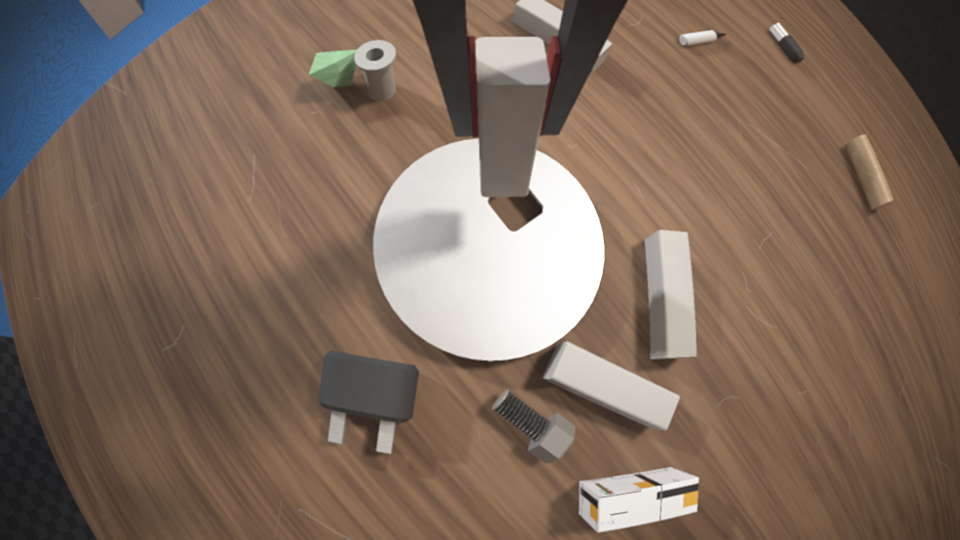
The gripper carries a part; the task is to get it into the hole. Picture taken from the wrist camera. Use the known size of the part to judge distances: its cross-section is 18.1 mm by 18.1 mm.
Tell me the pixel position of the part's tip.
(503, 175)

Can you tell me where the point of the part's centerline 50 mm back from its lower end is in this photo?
(509, 89)

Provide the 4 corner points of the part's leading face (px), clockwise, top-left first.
(479, 156), (525, 155), (528, 196), (480, 197)

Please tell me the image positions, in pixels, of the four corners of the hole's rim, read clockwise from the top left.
(485, 199), (519, 177), (546, 210), (512, 233)

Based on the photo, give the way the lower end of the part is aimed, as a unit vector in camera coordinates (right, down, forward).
[0.02, 0.29, 0.96]

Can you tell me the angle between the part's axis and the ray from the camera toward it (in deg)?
29.7°

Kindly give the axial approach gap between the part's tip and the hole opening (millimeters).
38 mm

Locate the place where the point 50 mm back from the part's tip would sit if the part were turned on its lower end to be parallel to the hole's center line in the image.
(526, 97)

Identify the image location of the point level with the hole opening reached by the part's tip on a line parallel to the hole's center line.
(492, 212)

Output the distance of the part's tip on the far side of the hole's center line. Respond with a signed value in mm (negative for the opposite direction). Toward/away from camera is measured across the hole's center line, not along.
-8

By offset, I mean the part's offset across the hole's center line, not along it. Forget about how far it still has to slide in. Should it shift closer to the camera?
No

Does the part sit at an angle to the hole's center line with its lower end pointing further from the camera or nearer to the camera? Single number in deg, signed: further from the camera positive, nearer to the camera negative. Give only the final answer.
-1.3

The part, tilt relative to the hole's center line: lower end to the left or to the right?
right

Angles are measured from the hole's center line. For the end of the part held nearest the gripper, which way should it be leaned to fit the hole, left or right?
right

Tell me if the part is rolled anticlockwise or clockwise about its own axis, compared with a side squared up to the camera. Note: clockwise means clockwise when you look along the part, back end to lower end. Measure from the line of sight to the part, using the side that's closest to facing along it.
anticlockwise

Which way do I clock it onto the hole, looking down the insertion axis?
Counterclockwise

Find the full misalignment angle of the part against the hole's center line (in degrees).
6.0°
